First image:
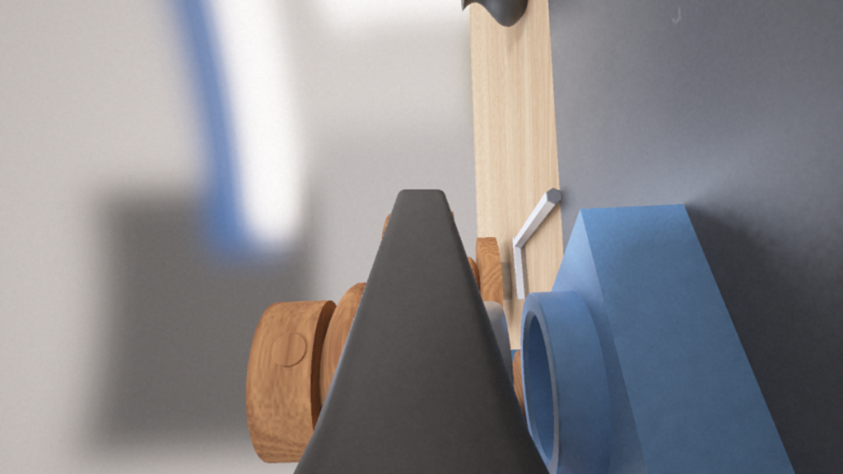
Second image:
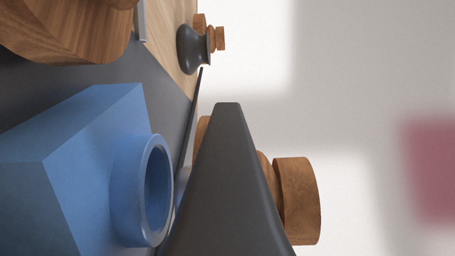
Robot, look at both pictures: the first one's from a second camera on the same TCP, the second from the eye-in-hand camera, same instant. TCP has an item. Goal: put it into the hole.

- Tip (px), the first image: [504, 371]
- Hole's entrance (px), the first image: [536, 384]
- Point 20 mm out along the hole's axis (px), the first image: [430, 388]
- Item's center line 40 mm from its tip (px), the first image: [283, 378]
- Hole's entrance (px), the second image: [160, 187]
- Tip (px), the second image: [183, 203]
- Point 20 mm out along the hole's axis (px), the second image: [221, 185]
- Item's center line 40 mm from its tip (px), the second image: [303, 199]
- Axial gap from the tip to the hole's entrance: 6.6 mm
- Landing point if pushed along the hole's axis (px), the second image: [164, 204]
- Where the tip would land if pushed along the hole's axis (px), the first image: [541, 369]

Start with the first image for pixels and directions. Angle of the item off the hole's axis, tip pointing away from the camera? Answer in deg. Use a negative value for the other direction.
0

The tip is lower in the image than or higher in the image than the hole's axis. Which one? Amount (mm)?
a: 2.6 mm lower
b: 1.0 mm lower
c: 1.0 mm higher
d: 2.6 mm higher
d

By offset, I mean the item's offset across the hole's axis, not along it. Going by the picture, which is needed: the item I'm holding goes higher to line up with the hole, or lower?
lower

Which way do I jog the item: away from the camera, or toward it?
away

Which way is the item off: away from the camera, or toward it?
toward
